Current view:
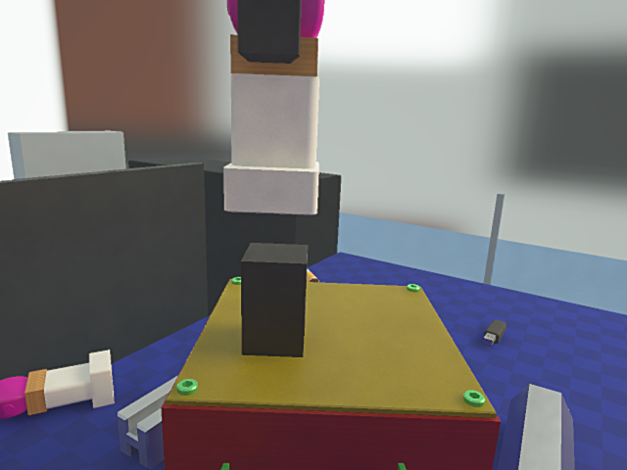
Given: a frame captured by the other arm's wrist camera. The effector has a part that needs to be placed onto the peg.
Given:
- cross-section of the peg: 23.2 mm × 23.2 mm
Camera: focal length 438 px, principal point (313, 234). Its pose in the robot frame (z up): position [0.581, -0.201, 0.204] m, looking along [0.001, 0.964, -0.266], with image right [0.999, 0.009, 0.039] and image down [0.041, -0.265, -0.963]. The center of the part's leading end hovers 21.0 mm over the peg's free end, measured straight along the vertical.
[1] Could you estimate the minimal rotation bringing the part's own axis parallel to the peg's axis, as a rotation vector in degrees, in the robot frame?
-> [0, 0, 0]
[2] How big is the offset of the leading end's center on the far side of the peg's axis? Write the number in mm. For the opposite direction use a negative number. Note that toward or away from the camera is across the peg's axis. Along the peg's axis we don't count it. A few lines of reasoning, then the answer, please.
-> Leading end at (274, 204), peg at (276, 252)
Gap along the axis ≈ 21.0 mm
Pushed straight on, it lands at (273, 262)
Its miss has a component of 10.4 px towards the camera
Scale that way ≈ 0.87 px/mm
Offset = 10.4 / 0.87 = 12.0 mm
So: -12.0
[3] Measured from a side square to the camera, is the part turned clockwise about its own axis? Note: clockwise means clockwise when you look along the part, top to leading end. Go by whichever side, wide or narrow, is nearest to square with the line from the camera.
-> Yes
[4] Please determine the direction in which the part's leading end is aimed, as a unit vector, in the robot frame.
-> [0.00, 0.00, -1.00]
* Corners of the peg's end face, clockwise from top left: (250, 242), (308, 244), (306, 263), (240, 261)
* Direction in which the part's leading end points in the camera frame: [-0.04, 0.96, 0.27]
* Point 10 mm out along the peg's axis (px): (277, 226)
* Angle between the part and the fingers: 0°
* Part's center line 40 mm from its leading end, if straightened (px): (276, 79)
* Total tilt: 0°
